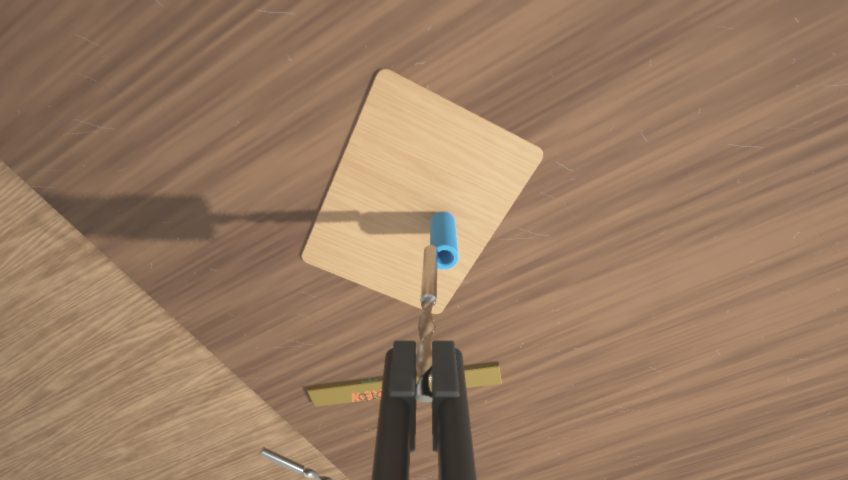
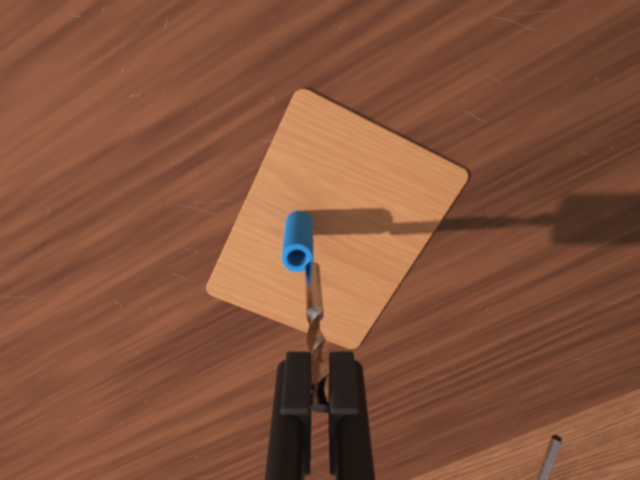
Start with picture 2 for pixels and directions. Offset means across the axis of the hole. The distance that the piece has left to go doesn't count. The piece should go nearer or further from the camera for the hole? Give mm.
Nearer, 4 mm.
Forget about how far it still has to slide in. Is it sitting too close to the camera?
No
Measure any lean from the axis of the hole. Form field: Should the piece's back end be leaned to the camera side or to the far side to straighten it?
The back end should be leaned 2° to the far side.
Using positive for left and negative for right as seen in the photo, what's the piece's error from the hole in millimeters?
-7 mm
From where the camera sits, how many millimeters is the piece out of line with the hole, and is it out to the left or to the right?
7 mm, to the right
